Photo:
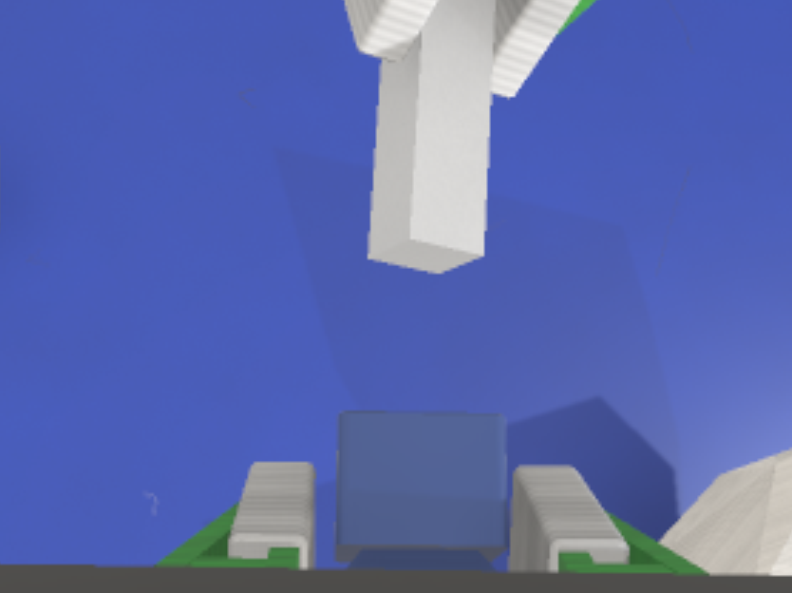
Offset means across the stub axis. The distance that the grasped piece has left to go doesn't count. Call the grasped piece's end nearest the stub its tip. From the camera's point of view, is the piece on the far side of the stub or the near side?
The near side
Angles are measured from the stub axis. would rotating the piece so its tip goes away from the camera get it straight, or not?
no
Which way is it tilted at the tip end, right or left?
left
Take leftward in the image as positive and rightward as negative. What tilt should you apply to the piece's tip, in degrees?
-3.2°
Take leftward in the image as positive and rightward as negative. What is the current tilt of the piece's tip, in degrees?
3.2°
